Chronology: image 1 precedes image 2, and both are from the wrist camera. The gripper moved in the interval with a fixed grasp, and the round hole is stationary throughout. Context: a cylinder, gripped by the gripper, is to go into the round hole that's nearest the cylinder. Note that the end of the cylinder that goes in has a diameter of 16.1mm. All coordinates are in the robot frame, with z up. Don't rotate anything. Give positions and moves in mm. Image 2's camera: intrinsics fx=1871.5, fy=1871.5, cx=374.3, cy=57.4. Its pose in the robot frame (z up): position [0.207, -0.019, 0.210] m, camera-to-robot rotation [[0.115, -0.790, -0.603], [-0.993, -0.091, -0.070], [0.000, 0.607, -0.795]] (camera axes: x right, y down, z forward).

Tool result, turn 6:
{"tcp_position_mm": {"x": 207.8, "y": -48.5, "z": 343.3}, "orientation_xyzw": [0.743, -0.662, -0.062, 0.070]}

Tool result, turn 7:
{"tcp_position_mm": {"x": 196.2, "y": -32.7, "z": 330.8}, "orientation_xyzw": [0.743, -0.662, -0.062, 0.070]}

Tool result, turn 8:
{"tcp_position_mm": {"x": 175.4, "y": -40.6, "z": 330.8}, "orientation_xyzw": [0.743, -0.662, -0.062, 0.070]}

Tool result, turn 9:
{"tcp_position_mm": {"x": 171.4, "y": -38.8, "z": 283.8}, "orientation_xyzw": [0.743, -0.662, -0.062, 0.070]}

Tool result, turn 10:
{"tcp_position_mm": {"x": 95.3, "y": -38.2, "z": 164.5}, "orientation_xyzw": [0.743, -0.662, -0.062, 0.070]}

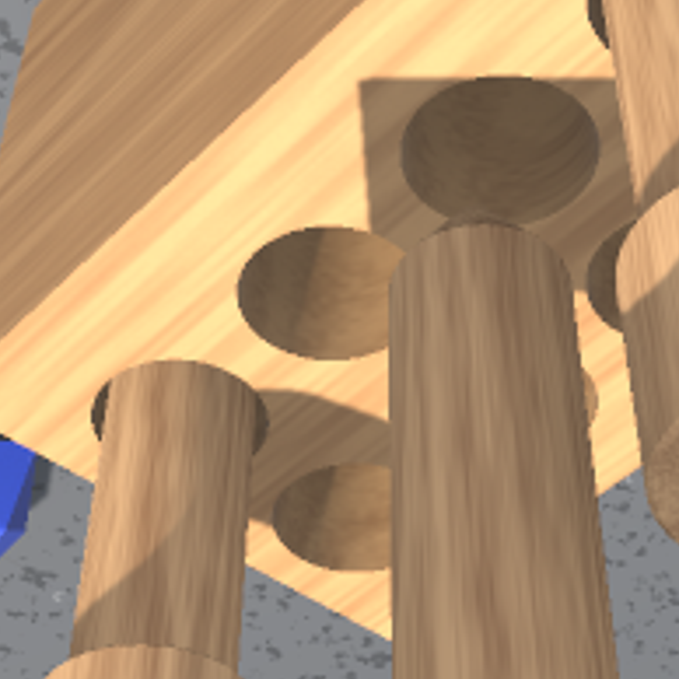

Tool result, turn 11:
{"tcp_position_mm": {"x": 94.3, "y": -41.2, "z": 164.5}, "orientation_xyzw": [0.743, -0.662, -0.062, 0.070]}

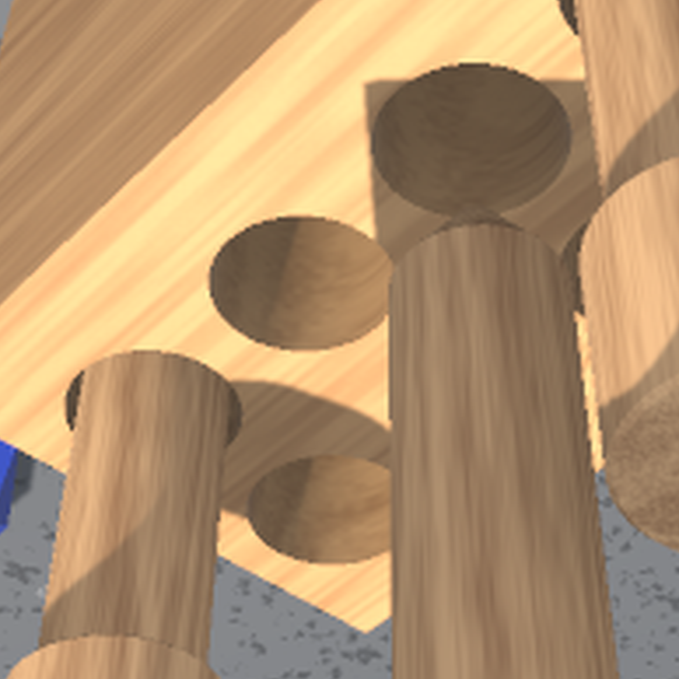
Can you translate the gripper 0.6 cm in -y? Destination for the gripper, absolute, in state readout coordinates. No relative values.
{"x": 94.3, "y": -47.2, "z": 164.5}
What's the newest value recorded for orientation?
[0.743, -0.662, -0.062, 0.070]
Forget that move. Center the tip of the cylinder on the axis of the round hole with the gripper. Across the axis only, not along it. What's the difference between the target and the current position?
{"x": 1.3, "y": 0.2, "z": 0.0}
